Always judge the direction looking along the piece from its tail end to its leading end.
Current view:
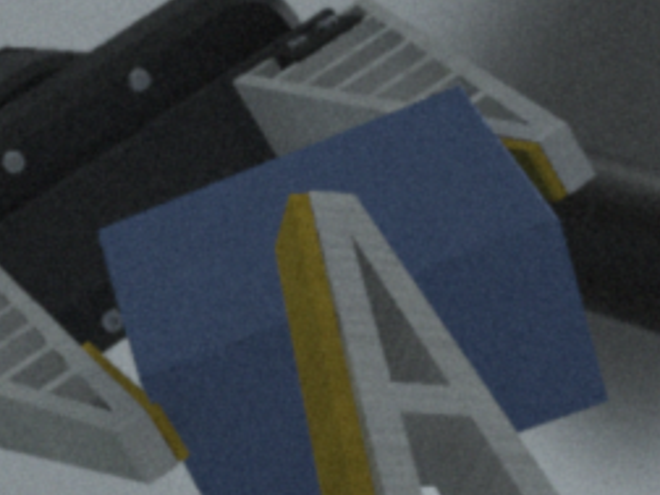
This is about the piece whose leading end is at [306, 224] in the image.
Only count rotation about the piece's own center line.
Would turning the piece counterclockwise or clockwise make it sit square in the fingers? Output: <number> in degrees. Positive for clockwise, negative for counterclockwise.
+18

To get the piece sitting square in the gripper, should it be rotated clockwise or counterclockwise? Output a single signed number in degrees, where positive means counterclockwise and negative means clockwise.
-18
